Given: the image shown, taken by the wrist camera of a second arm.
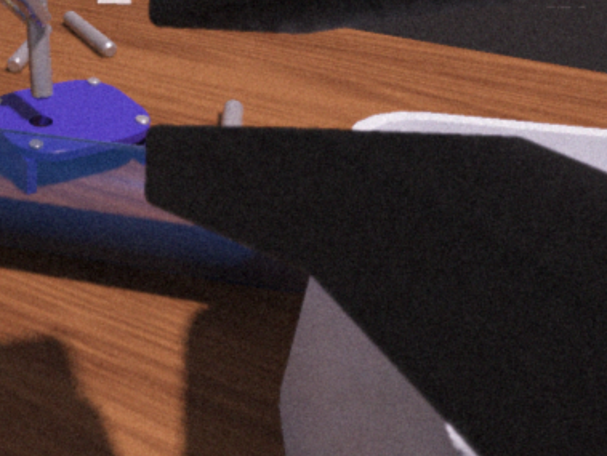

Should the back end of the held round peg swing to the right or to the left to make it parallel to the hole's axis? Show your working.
Tip at (42, 98)
10 mm back along its center line: (40, 64)
If it were straight, that would be at (43, 66)
The difference has a component of 3.4 px to the left
At about 3.52 px/mm, that's 3.4 / 3.52 = 1.0 mm
Its back end leans asin(1.0 / 10) = 6° that way, so its tip points to the right
So: right
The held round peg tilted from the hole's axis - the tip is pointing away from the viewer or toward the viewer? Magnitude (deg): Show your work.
If it were straight, the held round peg would be seen about 63° from end-on
It's seen about 79° from end-on
Its back end leans 79 - 63 = 16° away from the viewer, so its tip points toward the viewer
So: 16° toward
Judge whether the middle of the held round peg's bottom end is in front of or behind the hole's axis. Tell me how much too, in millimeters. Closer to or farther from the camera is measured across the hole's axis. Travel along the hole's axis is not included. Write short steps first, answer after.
Tip at (42, 98), hole at (40, 121)
Gap along the axis ≈ 8.1 mm
Pushed straight in, it lands at (41, 122)
Its miss has a component of 1.1 px toward the viewer
Scale that way ≈ 1.65 px/mm
Offset = 1.1 / 1.65 = 0.7 mm
So: 0.7 mm in front
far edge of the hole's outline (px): (41, 115)
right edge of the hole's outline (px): (53, 121)
